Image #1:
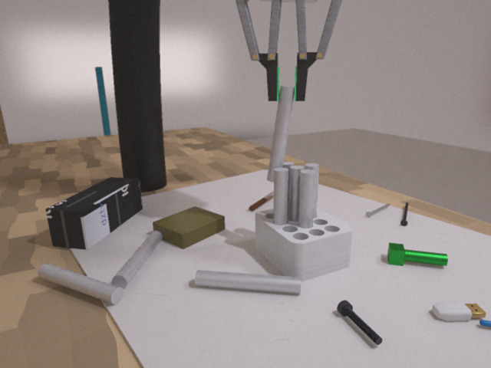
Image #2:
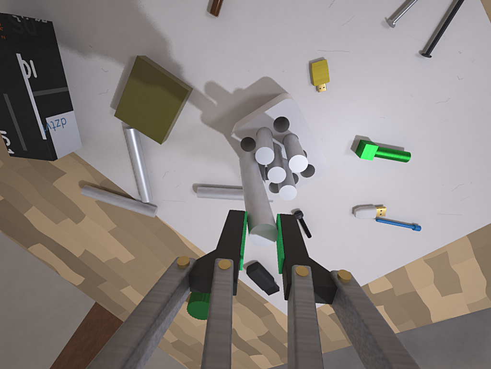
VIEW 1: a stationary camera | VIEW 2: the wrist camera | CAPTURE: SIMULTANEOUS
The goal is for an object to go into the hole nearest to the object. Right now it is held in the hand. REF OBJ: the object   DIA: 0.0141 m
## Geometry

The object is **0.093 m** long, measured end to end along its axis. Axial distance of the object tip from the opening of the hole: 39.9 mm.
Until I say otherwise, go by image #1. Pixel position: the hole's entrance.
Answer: (271, 216)
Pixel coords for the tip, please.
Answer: (273, 180)
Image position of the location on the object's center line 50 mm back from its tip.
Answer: (280, 132)
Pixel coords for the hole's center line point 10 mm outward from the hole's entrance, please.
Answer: (271, 207)
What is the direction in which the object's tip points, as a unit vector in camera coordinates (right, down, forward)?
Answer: [-0.12, 0.94, 0.32]
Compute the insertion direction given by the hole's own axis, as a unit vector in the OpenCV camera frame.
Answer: [0.01, 0.95, 0.30]
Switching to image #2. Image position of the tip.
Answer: (247, 160)
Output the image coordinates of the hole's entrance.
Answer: (248, 144)
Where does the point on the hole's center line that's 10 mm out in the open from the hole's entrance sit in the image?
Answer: (247, 147)
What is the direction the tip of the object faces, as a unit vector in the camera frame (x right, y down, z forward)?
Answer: [-0.07, -0.47, 0.88]
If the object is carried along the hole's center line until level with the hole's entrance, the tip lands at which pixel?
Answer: (249, 144)
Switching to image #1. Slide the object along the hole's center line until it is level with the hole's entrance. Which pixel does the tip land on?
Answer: (273, 216)
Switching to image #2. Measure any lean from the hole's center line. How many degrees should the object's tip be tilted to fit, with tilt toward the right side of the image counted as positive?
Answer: 8°
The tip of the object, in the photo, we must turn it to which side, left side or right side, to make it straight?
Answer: right
